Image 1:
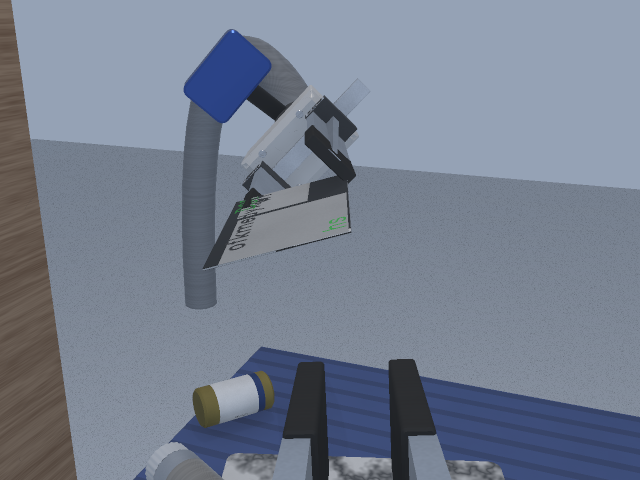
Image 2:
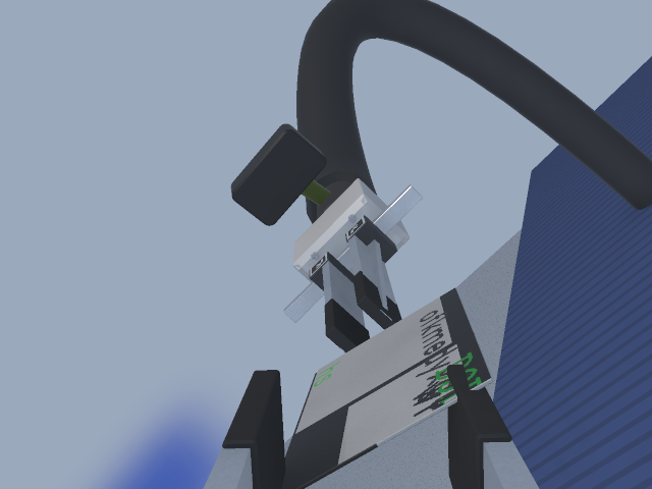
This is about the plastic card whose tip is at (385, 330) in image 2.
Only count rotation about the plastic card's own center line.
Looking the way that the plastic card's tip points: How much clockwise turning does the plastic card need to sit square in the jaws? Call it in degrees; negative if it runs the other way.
30.6

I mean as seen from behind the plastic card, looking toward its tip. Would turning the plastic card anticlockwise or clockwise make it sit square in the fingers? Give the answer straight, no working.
clockwise

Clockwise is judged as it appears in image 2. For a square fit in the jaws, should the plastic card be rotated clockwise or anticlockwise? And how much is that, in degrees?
clockwise, 30.6 degrees

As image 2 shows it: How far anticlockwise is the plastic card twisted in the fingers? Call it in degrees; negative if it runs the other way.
30.6
